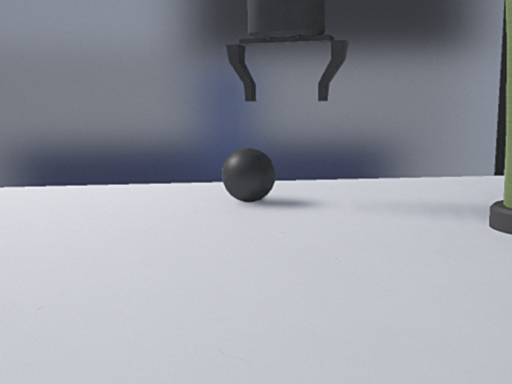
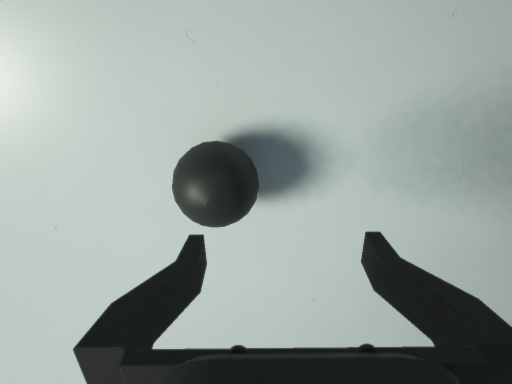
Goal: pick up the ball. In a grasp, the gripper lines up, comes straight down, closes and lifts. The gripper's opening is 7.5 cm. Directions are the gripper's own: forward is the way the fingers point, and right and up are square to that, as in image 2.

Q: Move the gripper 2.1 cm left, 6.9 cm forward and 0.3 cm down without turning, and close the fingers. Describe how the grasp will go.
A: A finger hits the ball on the way in.

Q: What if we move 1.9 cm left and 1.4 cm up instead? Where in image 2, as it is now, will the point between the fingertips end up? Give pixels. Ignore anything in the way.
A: (243, 224)

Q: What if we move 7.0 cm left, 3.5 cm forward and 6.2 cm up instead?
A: (138, 104)

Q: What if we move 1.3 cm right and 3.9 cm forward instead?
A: (301, 208)
